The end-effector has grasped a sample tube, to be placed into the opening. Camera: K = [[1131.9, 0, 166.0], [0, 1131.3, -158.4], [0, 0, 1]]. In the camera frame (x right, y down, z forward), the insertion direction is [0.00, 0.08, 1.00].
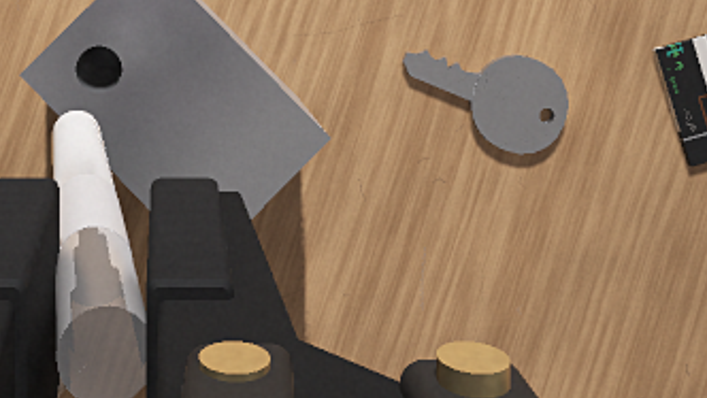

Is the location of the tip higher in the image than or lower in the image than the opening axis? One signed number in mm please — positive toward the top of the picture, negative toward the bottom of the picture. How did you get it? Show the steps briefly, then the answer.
Tip at (76, 133), opening at (98, 69)
Gap along the axis ≈ 57.6 mm
Pushed straight in, it lands at (97, 87)
Its miss has a component of 18.1 px toward the bottom of the picture
Scale that way ≈ 4.66 px/mm
Offset = 18.1 / 4.66 = 3.9 mm
Answer: -3.9
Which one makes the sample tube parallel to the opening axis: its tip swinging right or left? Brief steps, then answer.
Tip at (76, 133)
50 mm back along its center line: (86, 211)
If it were straight, that would be at (44, 205)
The difference has a component of 42.4 px right
At about 8.15 px/mm, that's 42.4 / 8.15 = 5.2 mm
Its tail end leans asin(5.2 / 50) = 6° that way, so its tip points left
Answer: Right
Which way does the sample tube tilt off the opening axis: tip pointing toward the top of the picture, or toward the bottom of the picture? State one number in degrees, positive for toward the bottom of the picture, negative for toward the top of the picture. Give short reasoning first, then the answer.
Tip at (76, 133)
50 mm back along its center line: (86, 211)
If it were straight, that would be at (44, 205)
The difference has a component of 6.4 px toward the bottom of the picture
At about 8.33 px/mm, that's 6.4 / 8.33 = 0.8 mm
Its tail end leans asin(0.8 / 50) = 1° that way, so its tip points toward the top of the picture
Answer: -1
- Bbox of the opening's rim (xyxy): [76, 46, 121, 92]
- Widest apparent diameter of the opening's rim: 47 px
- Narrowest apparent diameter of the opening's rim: 46 px
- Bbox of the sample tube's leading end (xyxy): [54, 112, 97, 155]
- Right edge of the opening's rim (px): (122, 69)
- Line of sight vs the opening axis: 7 deg
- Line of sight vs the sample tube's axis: 11 deg
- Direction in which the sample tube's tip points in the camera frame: [-0.10, 0.07, 0.99]
